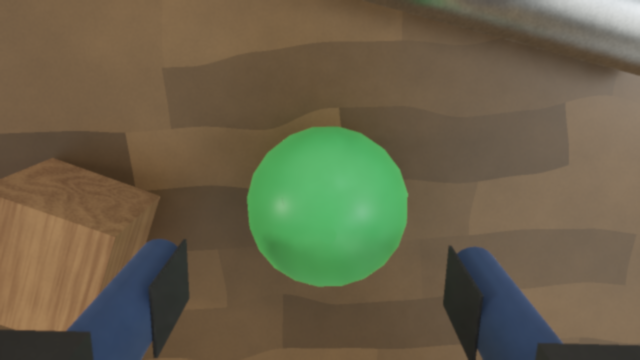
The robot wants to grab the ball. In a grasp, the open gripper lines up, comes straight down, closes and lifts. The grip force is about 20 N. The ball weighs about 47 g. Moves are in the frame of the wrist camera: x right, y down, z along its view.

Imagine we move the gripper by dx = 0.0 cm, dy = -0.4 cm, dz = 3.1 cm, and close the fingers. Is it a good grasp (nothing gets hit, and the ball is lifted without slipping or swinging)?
Yes.

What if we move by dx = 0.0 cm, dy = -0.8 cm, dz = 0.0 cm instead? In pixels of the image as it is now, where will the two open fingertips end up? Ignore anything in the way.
(188, 241) and (445, 247)

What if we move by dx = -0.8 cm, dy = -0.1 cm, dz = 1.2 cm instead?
(173, 260) and (409, 265)

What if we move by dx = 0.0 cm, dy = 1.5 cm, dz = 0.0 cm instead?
(188, 323) and (445, 329)

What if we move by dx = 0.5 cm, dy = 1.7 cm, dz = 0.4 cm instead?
(209, 327) and (459, 333)

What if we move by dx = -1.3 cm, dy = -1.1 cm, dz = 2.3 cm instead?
(166, 221) and (386, 227)

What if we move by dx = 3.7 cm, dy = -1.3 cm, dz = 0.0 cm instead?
(320, 222) and (577, 228)

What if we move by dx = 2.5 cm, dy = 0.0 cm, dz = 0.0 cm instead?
(279, 269) and (536, 275)
